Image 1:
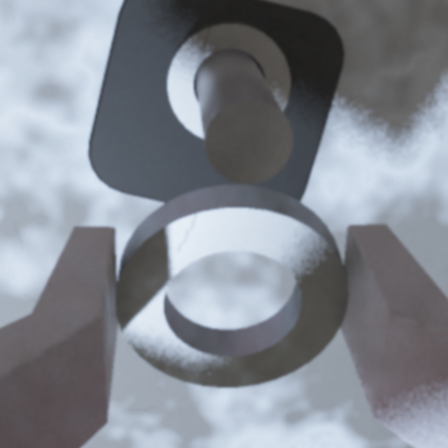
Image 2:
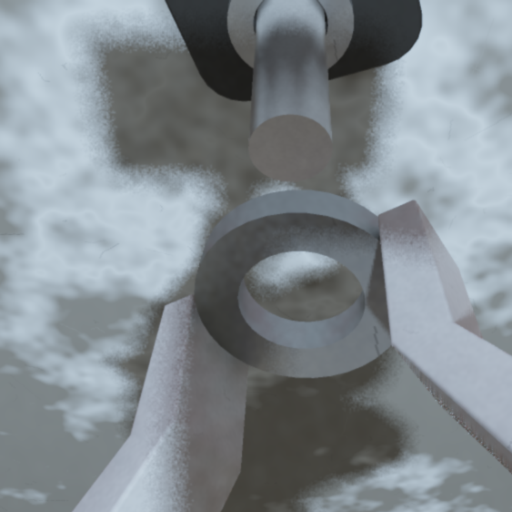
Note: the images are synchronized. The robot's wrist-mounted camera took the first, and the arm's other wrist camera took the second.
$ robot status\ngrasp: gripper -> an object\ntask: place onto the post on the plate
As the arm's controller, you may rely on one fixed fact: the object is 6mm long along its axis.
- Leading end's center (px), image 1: (230,279)
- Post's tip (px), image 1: (249,142)
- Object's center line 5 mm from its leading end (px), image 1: (232,303)
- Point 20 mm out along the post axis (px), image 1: (262,181)
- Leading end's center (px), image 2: (303,276)
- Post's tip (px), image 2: (290,149)
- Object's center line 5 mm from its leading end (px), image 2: (301,299)
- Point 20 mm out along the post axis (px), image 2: (290,223)
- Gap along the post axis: 40.1 mm
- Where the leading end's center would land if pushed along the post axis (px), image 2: (301,110)
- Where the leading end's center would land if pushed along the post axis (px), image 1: (213,176)

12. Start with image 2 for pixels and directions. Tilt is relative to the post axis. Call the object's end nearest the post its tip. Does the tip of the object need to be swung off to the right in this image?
No.

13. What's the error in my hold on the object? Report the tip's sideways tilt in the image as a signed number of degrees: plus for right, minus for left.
4°

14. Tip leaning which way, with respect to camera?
Away from the camera.

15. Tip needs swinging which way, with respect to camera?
Toward the camera.

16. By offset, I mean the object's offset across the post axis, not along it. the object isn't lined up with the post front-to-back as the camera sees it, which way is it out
forward, toward the camera

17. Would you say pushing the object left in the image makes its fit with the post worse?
No

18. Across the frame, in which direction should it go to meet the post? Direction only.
left

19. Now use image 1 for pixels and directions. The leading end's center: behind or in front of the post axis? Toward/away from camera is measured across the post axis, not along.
Behind

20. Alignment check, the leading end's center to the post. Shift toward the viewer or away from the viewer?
Toward

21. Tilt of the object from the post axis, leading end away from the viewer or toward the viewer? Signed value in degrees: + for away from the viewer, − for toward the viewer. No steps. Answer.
-9

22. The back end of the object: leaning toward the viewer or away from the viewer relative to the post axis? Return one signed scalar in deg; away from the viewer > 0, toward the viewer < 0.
9

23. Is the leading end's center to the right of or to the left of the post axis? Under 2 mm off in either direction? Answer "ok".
Left
